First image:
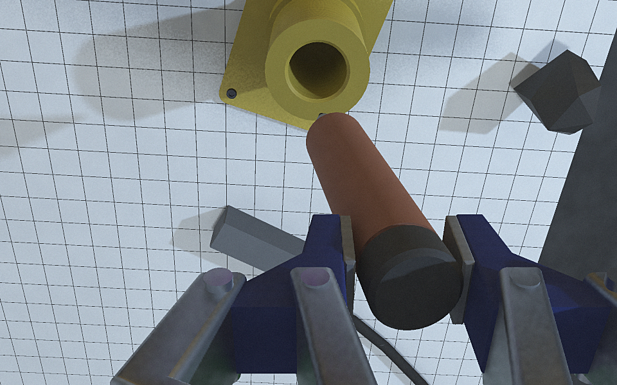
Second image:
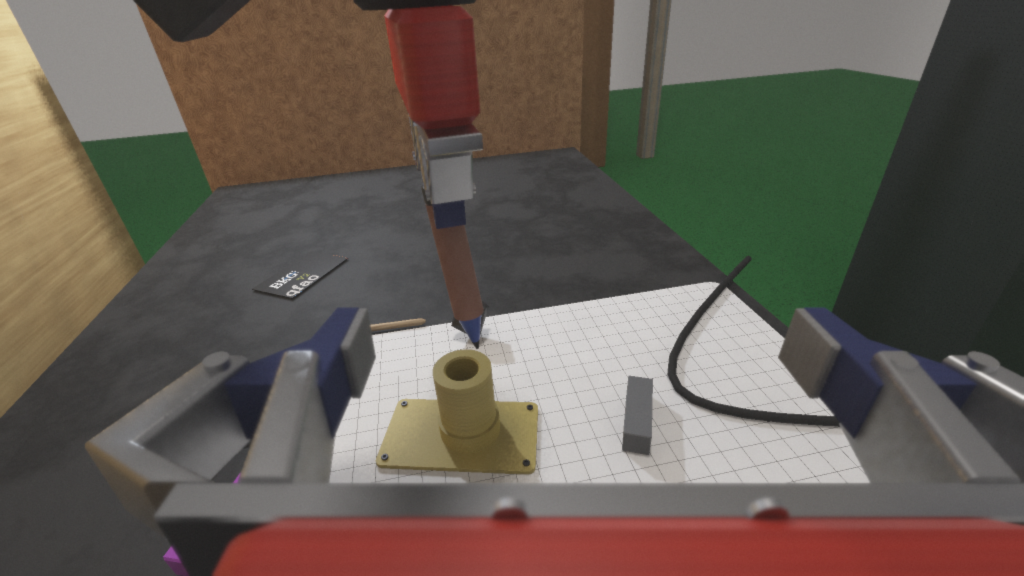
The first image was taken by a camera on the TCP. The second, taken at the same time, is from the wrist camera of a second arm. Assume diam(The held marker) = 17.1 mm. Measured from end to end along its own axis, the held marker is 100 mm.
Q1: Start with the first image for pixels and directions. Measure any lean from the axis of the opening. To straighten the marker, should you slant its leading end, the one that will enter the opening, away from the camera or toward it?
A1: toward
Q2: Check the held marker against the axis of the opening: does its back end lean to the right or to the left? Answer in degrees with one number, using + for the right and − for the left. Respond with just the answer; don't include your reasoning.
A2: +9
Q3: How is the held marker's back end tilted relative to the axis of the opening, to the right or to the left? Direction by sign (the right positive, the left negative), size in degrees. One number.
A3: +9
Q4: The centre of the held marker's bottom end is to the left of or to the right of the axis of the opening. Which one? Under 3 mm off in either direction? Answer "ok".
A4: ok
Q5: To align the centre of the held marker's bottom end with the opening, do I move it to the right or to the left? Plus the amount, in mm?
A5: left, 1 mm
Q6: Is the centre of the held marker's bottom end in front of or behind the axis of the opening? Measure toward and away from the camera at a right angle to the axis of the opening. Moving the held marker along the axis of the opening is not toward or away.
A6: behind
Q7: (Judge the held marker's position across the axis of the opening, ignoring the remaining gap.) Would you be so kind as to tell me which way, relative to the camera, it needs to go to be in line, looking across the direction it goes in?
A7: Toward the camera
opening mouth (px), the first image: [317, 72]
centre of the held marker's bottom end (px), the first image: [321, 115]
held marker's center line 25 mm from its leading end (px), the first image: [335, 142]
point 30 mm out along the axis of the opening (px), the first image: [319, 106]
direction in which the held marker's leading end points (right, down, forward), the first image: [-0.14, -0.42, 0.89]
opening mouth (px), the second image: [461, 368]
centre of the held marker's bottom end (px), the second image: [477, 348]
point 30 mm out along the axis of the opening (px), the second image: [456, 327]
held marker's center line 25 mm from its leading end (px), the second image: [468, 311]
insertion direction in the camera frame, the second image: [0.05, 0.84, 0.53]
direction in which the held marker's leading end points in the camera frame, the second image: [0.18, 0.89, 0.42]
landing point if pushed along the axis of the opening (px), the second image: [479, 363]
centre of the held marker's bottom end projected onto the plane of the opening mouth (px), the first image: [320, 102]
